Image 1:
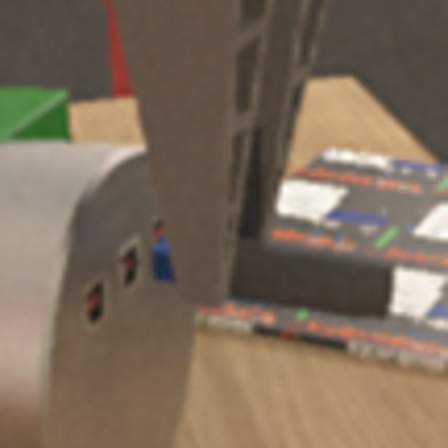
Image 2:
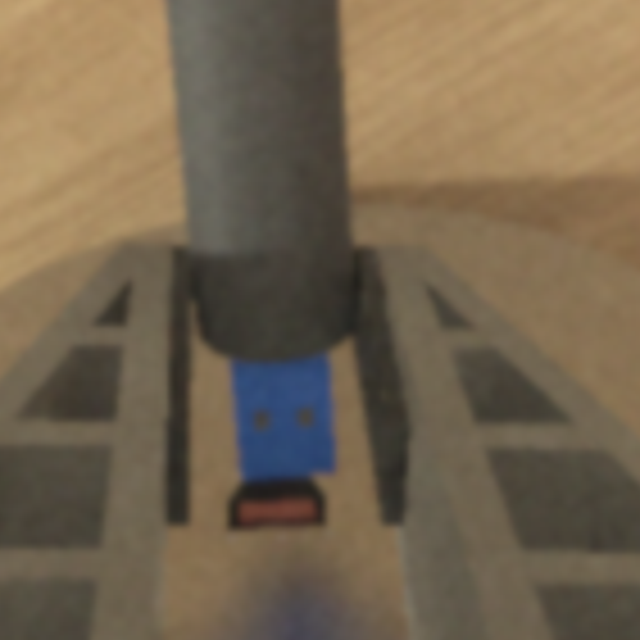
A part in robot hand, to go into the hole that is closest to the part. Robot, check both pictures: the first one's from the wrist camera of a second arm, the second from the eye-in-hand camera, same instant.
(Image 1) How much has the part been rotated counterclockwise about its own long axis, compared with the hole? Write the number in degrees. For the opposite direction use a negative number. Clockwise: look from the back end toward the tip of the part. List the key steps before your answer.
Across its tip, its midline runs from [157, 242] to [158, 274]
Matched to the hole, that would run from [157, 242] to [157, 274]
So it's rolled about 2° counterclockwise
So: 2

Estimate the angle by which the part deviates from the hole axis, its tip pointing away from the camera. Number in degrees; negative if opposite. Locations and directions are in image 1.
-2

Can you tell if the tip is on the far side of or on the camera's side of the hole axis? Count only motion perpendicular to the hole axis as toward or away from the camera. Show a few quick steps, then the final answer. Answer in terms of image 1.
Image 1: tip at [157, 258], hole at [130, 266]
Image 2: tip at [287, 455], hole at [277, 502]
Let g be the gap along the axis, d the offset away from image 1's camera, and s the offset downward in image 1
s ≈ -2.2 mm
In image 1 it looks 5.4 mm out along the axis: 0.93 g + 0.37 d = 5.4
In image 2 it looks 1.1 mm across the axis (right is positive): -0.89 d + 0.46 s = 1.1
Solving: g = 6.8 mm, d = -2.4 mm
So: Camera's side

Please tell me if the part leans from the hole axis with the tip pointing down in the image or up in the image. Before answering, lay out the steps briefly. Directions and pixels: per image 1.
Tip at [157, 258]
30 mm back along its center line: [299, 277]
If it were straight, that would be at [299, 271]
The difference has a component of 6.7 px down in the image
At about 4.96 px/mm, that's 6.7 / 4.96 = 1.4 mm
Its back end leans asin(1.4 / 30) = 3° that way, so its tip points up in the image
So: Up

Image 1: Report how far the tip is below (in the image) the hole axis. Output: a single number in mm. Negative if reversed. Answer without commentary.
-2.2

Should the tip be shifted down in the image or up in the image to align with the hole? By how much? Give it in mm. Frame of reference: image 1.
2.2 mm down
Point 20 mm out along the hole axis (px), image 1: [221, 274]
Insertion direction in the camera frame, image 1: [-0.96, -0.15, 0.22]
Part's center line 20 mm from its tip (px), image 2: [270, 239]
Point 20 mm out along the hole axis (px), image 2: [261, 303]
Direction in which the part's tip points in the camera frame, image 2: [0.08, 0.89, 0.46]
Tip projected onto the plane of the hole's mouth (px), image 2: [292, 522]
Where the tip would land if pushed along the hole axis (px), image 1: [126, 256]
